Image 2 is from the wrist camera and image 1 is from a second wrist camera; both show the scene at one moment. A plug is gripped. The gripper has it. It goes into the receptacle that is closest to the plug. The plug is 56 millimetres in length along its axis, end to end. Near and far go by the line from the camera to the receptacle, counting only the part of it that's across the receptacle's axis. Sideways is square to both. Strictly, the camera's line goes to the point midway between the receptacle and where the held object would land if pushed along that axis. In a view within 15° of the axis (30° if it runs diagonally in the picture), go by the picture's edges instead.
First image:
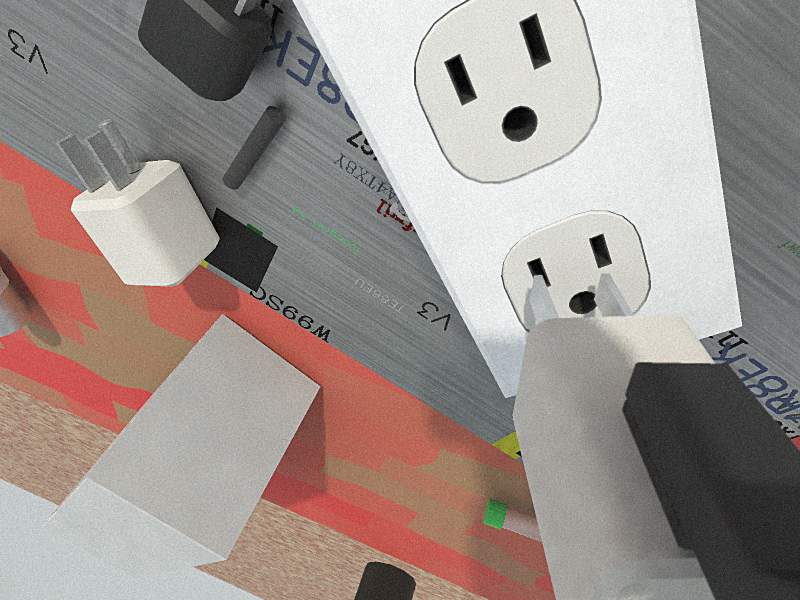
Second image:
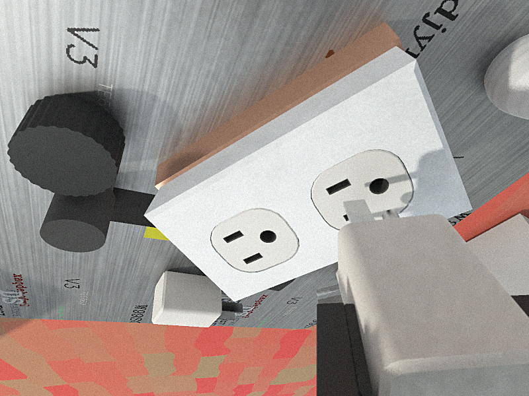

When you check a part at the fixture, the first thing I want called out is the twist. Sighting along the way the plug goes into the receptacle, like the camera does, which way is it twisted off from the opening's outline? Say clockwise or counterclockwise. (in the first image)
clockwise
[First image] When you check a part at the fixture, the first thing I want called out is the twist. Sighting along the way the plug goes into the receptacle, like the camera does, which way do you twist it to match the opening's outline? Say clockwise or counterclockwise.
counterclockwise
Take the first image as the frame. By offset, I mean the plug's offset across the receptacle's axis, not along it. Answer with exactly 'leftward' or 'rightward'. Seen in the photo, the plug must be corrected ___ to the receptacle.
rightward
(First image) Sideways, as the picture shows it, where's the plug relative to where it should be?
Too far left
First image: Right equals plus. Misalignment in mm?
-4 mm
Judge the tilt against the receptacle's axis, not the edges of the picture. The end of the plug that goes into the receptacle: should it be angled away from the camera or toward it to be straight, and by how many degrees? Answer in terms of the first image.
Away from the camera, 4.6°
